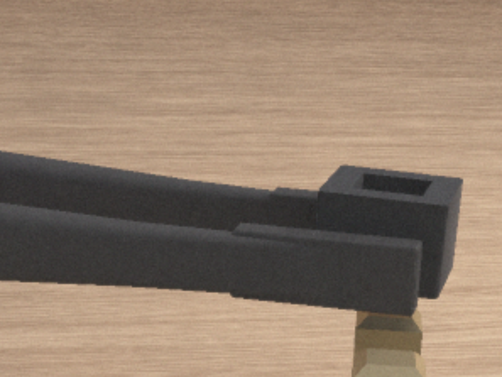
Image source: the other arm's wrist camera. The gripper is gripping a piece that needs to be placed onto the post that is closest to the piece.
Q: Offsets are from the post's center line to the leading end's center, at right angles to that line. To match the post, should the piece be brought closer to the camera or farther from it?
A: Farther

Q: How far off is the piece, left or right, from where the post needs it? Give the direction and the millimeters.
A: 2 mm left
